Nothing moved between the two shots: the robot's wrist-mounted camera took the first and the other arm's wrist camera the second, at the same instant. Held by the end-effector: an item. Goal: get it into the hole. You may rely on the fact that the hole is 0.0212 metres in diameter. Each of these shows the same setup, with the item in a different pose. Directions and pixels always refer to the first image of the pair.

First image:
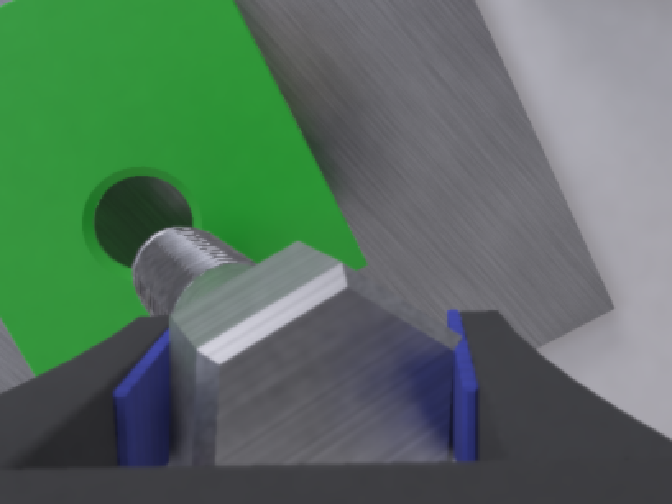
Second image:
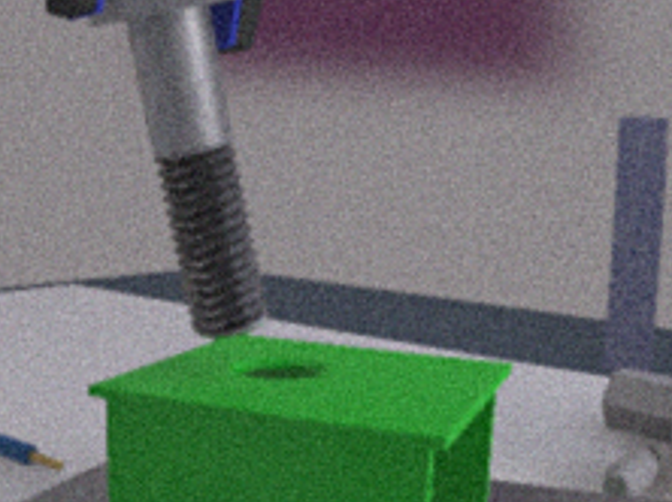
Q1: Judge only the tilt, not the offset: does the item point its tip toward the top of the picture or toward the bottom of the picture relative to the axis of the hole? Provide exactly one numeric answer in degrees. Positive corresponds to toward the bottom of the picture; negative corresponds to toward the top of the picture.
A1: 1
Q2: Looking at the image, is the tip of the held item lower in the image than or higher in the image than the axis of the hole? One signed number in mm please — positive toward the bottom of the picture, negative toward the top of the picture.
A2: 8
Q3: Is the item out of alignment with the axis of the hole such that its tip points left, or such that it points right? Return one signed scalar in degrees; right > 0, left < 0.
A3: -17
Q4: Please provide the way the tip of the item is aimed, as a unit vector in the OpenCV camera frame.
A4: [-0.41, -0.11, 0.91]

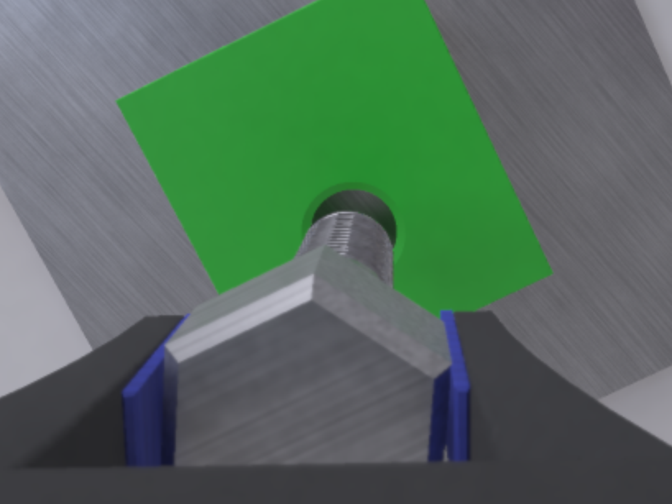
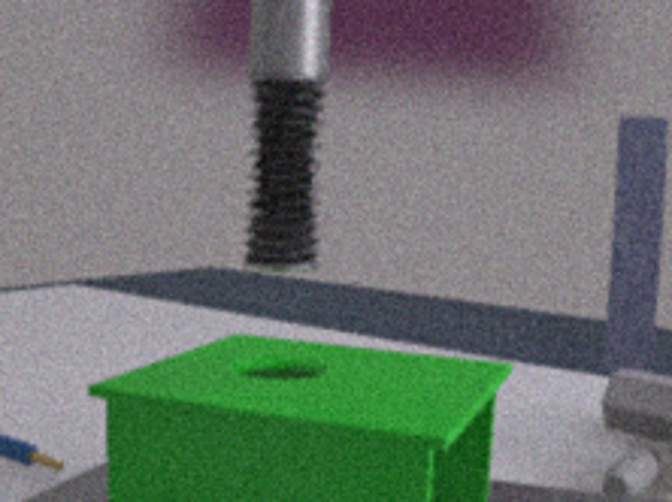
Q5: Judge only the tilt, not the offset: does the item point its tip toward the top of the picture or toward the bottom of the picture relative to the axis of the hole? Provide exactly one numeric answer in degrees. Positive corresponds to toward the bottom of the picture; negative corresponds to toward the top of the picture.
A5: 0
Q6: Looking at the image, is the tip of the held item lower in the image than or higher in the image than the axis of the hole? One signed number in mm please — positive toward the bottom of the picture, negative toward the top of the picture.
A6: 0
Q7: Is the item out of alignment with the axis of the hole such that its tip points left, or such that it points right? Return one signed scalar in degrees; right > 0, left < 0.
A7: 0
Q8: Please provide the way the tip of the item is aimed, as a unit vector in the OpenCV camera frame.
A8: [-0.02, -0.15, 0.99]

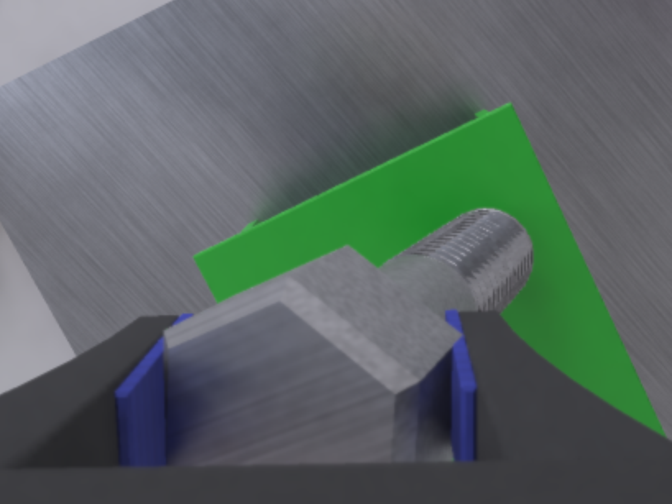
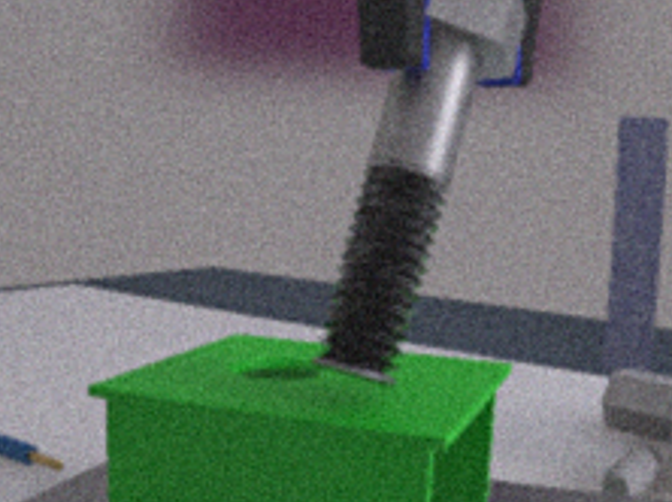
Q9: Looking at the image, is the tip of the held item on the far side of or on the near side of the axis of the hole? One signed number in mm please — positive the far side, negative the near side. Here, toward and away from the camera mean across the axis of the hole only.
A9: -30
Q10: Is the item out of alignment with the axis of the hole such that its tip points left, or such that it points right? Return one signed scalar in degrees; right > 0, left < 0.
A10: 19
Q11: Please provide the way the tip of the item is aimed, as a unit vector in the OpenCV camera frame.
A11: [0.32, -0.16, 0.93]

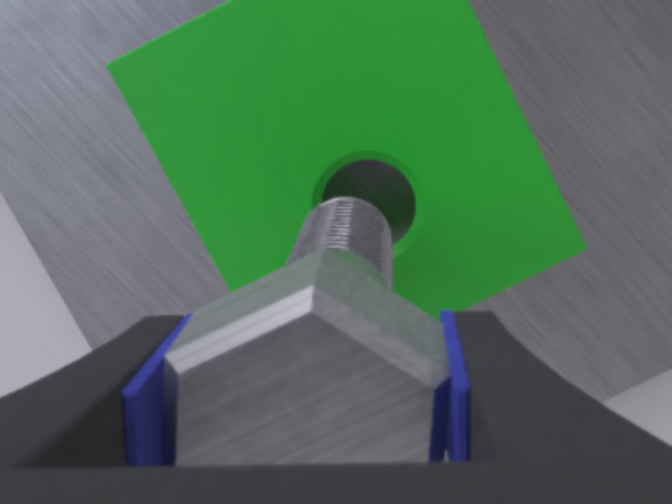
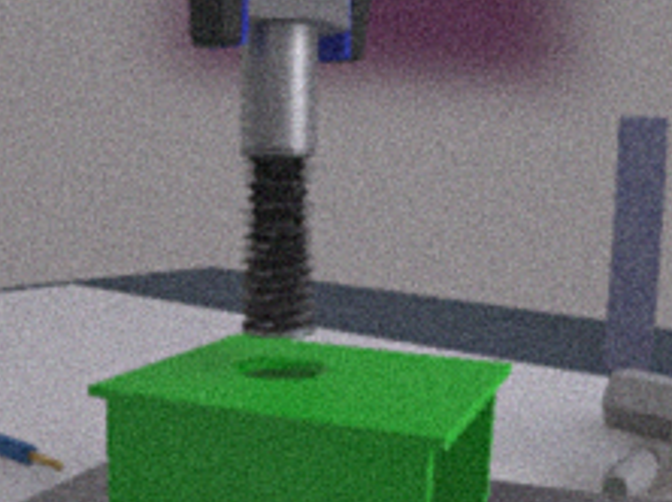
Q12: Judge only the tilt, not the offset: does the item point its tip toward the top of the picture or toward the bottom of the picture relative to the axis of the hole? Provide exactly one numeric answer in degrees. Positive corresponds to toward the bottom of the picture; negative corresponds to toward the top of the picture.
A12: -3
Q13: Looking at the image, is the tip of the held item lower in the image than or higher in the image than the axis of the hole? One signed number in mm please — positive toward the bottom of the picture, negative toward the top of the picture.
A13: 6
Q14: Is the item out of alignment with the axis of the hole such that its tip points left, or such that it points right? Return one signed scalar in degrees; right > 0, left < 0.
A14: 0
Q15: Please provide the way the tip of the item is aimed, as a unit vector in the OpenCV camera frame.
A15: [-0.02, -0.19, 0.98]

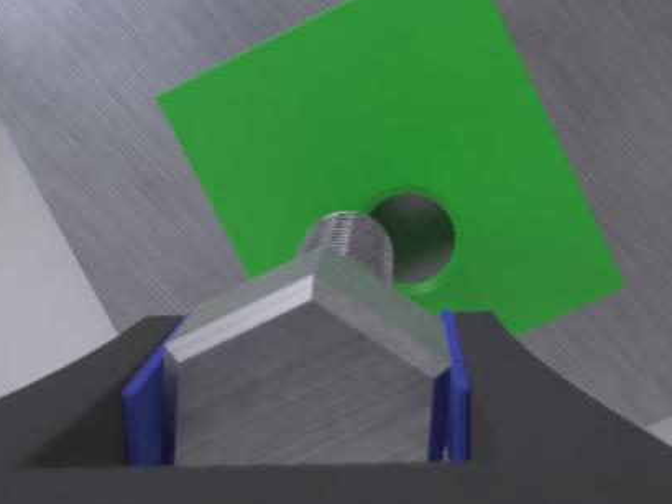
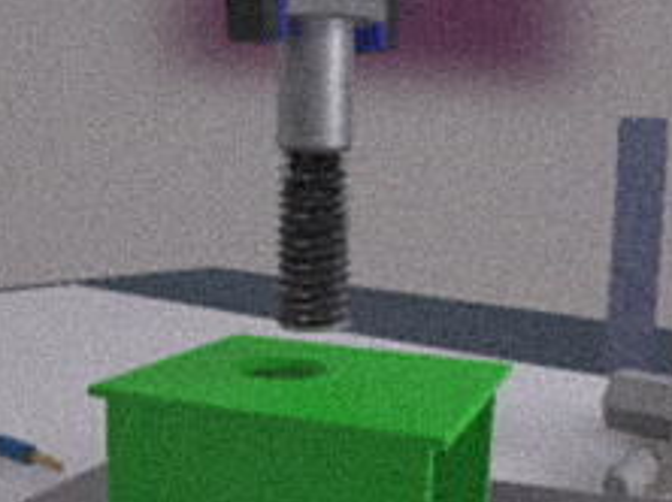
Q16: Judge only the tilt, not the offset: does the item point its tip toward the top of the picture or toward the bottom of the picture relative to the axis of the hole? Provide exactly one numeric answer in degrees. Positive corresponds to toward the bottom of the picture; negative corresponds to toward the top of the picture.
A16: 0
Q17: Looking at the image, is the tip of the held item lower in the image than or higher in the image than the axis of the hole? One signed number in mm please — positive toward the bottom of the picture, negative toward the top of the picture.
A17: 1
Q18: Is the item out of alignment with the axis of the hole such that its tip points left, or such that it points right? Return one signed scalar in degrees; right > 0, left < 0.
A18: -2
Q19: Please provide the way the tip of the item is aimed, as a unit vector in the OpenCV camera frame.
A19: [-0.02, -0.15, 0.99]

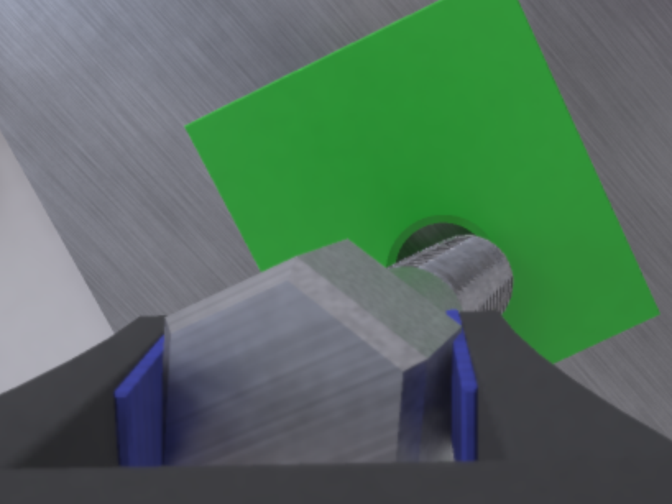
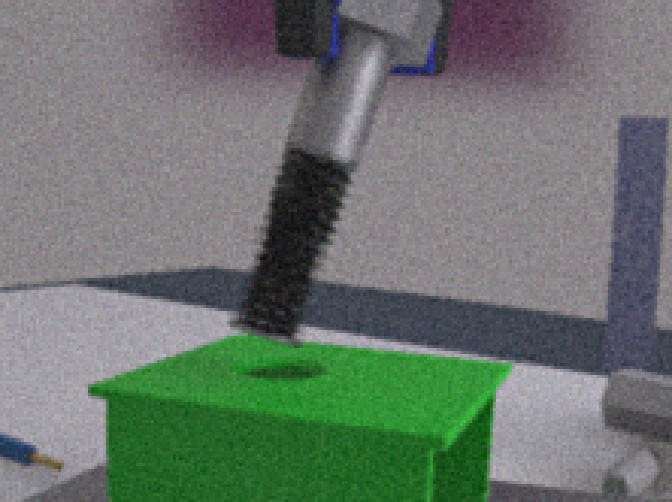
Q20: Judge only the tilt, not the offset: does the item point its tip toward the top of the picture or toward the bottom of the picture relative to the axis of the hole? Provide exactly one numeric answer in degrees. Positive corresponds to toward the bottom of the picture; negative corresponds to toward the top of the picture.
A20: 4
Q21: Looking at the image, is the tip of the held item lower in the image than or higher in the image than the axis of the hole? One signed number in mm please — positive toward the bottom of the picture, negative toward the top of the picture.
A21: 0
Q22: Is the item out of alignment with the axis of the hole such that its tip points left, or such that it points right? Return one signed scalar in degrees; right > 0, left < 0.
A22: 17
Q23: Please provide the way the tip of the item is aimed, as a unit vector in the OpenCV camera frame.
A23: [0.28, -0.08, 0.96]
